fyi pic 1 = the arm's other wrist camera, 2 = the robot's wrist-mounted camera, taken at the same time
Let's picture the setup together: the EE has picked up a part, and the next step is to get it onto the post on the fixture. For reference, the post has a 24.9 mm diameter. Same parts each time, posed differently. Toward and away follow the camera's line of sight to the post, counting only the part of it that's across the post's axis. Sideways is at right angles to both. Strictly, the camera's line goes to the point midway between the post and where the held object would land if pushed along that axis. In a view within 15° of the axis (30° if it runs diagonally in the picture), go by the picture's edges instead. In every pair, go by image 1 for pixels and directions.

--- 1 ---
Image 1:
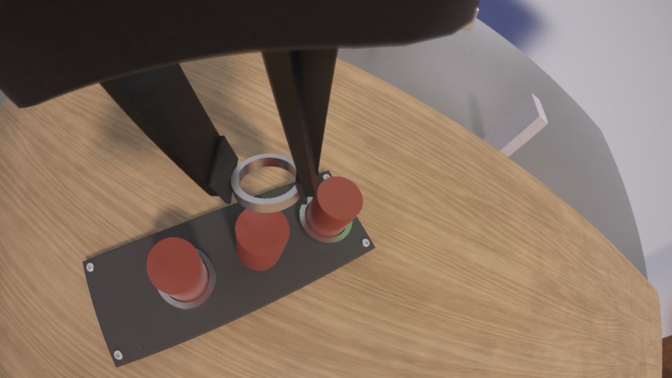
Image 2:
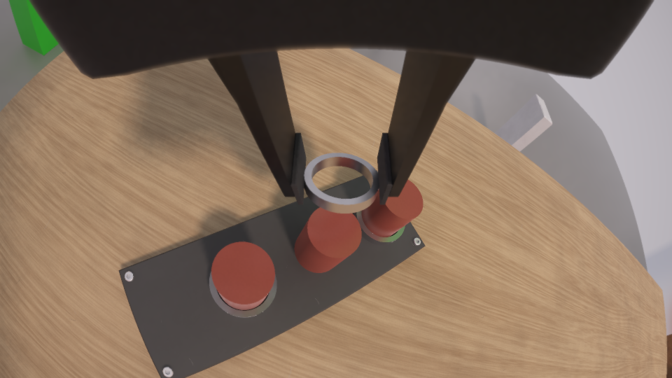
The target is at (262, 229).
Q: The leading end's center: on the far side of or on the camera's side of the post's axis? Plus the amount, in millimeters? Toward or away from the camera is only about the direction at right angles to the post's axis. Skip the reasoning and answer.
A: 17.4 mm to the far side
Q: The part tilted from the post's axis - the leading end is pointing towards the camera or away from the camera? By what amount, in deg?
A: 15 deg towards

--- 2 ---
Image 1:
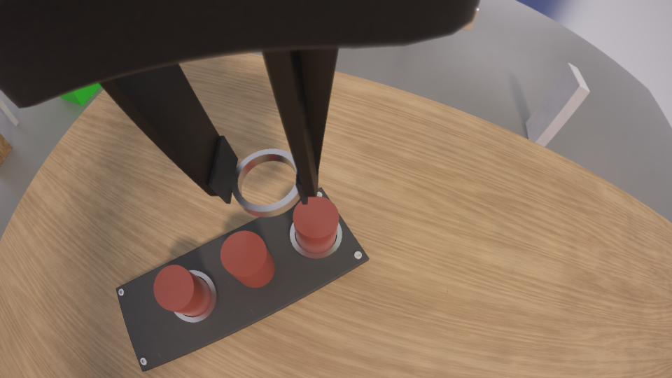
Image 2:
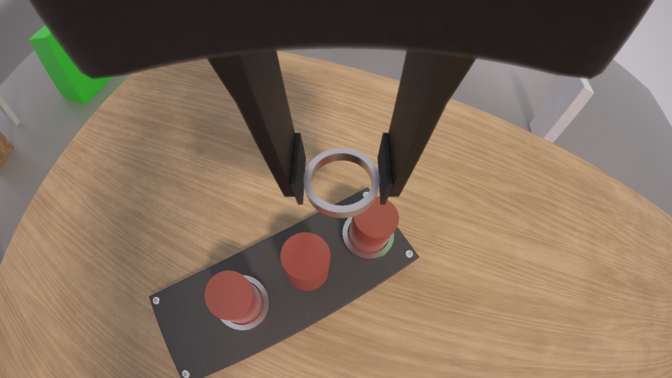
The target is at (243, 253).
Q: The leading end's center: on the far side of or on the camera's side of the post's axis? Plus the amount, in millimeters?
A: 12.4 mm to the far side

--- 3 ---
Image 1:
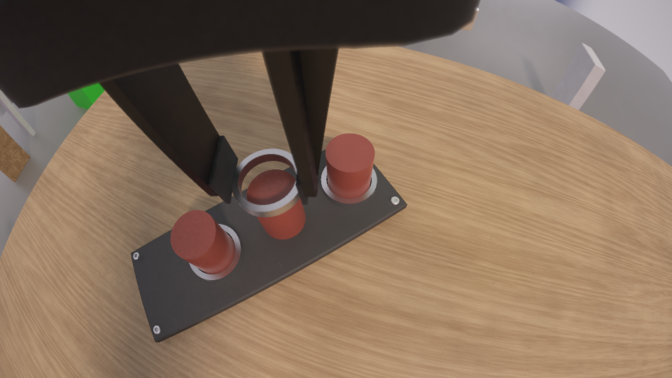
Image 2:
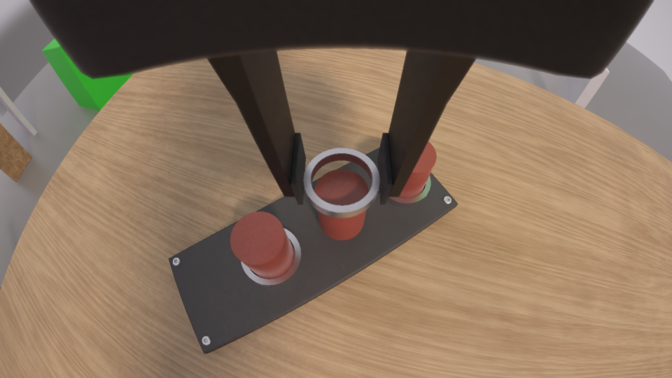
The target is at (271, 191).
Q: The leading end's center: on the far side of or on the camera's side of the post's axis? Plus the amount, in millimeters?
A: 0.0 mm
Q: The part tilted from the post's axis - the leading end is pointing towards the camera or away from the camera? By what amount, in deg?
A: 0 deg

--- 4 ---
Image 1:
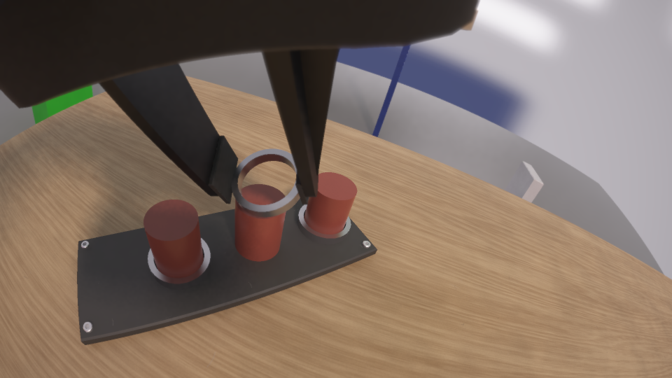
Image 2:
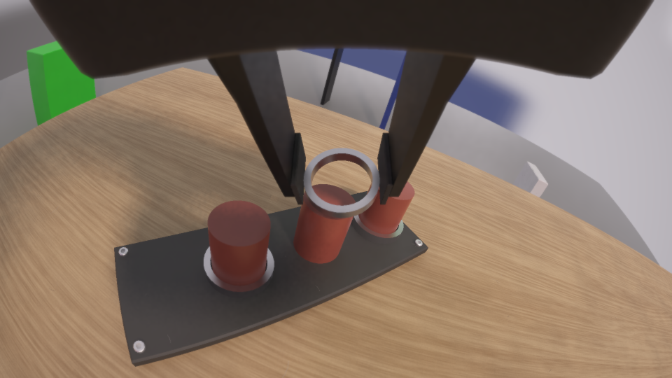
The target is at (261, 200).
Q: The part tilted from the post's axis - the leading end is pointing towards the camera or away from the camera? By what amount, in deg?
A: 22 deg away
